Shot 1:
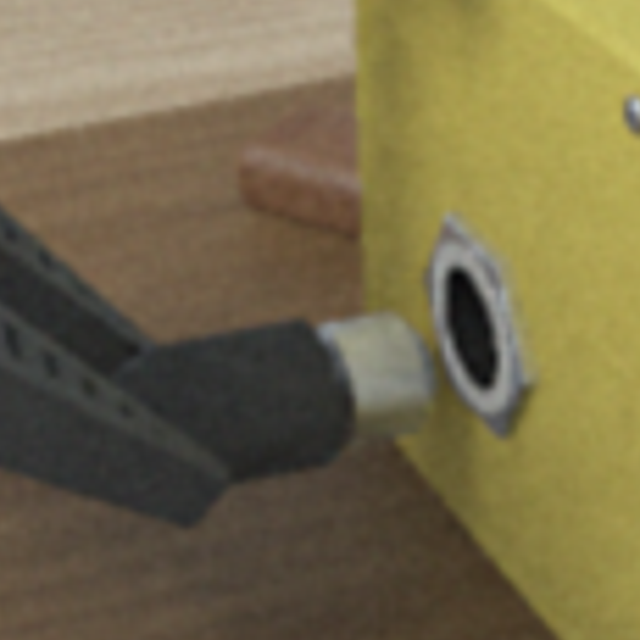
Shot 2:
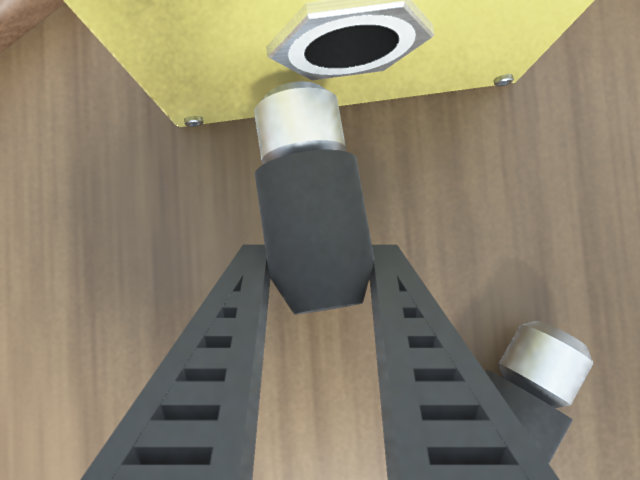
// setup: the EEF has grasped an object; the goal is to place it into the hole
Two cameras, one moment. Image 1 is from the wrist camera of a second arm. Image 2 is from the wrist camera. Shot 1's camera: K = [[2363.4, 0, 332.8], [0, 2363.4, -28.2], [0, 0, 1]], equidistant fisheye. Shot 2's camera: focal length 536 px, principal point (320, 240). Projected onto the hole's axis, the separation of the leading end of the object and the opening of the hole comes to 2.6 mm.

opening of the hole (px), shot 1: (470, 328)
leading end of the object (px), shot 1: (416, 370)
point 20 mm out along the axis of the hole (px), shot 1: (314, 369)
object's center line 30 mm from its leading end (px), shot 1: (189, 417)
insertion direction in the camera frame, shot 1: [0.92, -0.19, 0.35]
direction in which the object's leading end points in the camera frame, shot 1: [0.91, -0.12, 0.39]
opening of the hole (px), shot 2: (351, 48)
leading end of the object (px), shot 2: (294, 95)
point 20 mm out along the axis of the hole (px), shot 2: (368, 167)
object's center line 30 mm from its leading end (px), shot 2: (319, 255)
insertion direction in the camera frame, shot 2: [-0.13, -0.99, 0.08]
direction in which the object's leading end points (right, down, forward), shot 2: [-0.16, -0.97, 0.16]
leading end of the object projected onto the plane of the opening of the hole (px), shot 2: (292, 81)
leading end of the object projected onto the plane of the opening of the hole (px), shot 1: (435, 364)
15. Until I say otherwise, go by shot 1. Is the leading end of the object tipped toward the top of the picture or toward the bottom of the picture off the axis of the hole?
down
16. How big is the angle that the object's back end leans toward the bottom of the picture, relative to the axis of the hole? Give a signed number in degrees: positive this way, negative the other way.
-3
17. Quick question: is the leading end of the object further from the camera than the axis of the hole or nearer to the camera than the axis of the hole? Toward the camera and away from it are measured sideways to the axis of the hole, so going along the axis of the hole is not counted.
further
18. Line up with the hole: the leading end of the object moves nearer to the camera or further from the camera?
nearer
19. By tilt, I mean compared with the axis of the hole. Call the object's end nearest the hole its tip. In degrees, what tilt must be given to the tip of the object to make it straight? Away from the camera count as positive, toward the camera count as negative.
-4°
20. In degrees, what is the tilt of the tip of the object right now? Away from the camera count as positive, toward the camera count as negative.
+4°
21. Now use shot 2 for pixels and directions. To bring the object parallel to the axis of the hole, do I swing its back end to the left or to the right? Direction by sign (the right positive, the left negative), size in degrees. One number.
-2
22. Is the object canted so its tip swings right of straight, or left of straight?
Left
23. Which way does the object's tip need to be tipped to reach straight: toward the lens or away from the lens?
Toward the lens, by 4°.
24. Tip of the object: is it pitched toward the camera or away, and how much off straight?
Away, 4°
